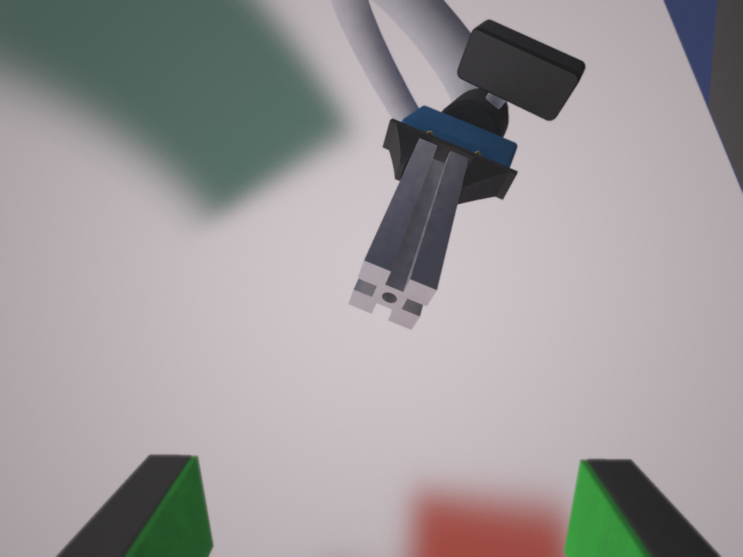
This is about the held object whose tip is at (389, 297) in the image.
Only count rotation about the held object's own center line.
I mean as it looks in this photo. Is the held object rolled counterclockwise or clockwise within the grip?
clockwise
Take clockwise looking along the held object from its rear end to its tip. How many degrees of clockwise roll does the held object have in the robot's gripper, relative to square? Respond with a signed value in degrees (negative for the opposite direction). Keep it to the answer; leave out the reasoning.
-4
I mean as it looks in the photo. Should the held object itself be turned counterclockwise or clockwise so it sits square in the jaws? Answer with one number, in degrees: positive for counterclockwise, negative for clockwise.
4
